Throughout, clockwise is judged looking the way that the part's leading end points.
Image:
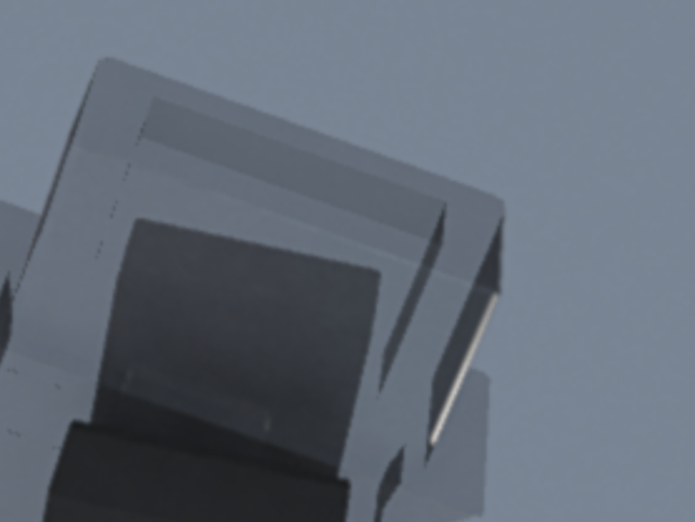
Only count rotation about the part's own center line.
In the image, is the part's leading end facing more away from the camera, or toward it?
Toward
